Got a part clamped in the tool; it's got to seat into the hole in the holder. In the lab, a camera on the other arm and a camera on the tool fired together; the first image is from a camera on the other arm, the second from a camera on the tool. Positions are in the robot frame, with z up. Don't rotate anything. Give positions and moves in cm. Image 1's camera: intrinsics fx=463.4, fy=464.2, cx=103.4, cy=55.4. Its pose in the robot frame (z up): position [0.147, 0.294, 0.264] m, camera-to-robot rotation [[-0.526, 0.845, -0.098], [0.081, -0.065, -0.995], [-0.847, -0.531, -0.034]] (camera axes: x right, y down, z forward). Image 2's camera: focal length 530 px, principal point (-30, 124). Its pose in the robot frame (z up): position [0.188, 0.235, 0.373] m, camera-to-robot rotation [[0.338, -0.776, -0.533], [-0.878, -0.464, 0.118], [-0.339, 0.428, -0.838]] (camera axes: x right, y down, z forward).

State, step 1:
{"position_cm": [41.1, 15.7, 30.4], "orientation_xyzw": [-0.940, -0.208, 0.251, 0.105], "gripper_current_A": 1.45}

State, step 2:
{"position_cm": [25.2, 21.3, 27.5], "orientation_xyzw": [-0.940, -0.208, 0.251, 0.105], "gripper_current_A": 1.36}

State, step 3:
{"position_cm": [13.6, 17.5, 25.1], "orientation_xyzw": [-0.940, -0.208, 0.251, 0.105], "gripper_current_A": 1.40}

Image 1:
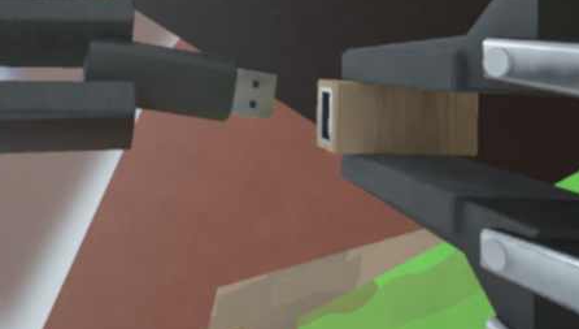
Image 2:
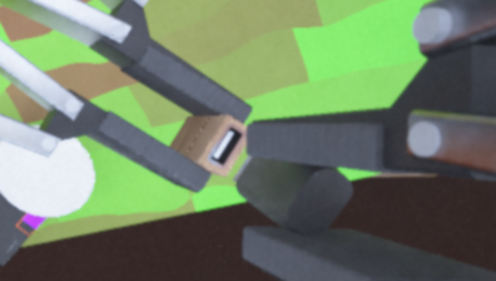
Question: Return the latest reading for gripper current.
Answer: 1.40 A
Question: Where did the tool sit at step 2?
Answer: [25.2, 21.3, 27.5]
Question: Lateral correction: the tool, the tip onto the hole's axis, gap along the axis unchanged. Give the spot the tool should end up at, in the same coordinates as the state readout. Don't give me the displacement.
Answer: [14.0, 17.9, 24.9]
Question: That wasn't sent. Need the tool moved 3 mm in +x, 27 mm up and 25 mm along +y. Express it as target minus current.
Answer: [0.3, 2.5, 2.7]
